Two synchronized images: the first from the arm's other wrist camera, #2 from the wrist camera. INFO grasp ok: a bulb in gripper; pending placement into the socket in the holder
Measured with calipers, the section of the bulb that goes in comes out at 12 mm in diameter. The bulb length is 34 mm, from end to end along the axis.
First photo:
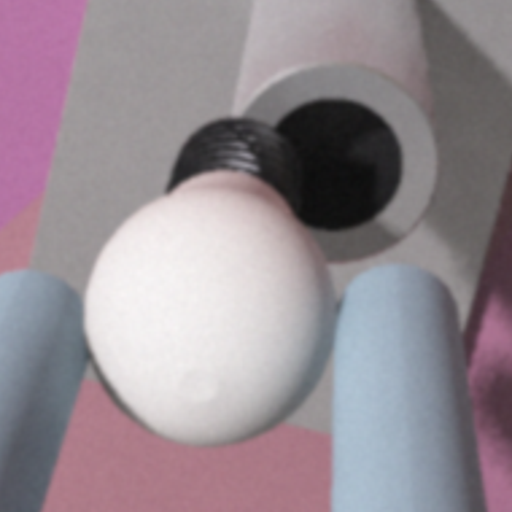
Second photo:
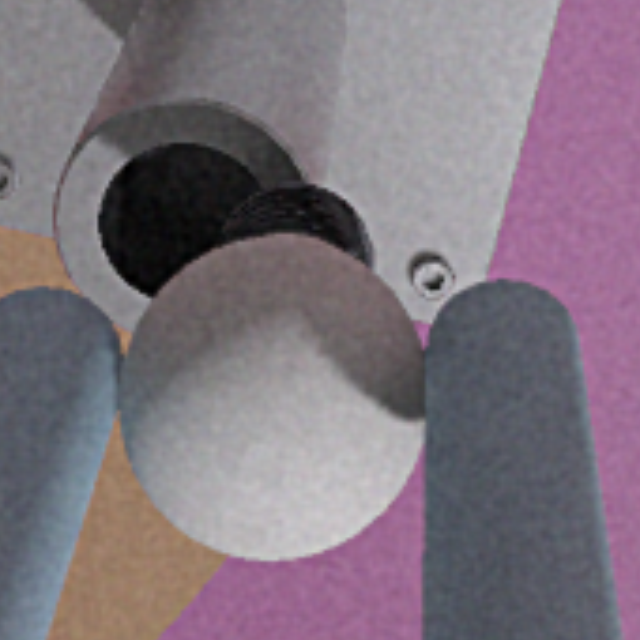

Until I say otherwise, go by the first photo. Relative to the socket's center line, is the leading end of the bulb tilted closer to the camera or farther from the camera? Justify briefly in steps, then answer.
If it were straight, the bulb would be seen about 22° from end-on
It's seen about 26° from end-on
Its tail end leans 26 - 22 = 4° farther from the camera, so its leading end points closer to the camera
Final answer: Closer
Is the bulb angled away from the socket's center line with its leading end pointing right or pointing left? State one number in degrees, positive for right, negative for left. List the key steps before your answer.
Leading end at (238, 173)
30 mm back along its center line: (204, 352)
If it were straight, that would be at (211, 327)
The difference has a component of 5.2 px left
At about 13.54 px/mm, that's 5.2 / 13.54 = 0.4 mm
Its tail end leans asin(0.4 / 30) = 1° that way, so its leading end points right
Final answer: 1
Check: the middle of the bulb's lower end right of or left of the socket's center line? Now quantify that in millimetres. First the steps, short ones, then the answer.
Leading end at (238, 173), socket at (332, 165)
Gap along the axis ≈ 3.8 mm
Pushed straight in, it lands at (240, 157)
Its miss has a component of 92.3 px left
Scale that way ≈ 10.63 px/mm
Offset = 92.3 / 10.63 = 8.7 mm
Final answer: 8.7 mm left
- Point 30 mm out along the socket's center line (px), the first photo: (329, 312)
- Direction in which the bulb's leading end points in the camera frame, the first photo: [0.01, -0.27, 0.96]
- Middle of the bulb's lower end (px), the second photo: (295, 255)
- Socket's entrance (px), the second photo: (185, 225)
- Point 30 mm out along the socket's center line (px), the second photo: (126, 421)
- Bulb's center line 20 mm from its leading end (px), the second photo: (279, 364)
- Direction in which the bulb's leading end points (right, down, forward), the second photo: [-0.03, -0.14, 0.99]
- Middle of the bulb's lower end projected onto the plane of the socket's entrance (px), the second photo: (298, 233)
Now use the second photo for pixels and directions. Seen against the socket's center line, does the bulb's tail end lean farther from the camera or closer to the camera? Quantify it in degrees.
4 degrees closer
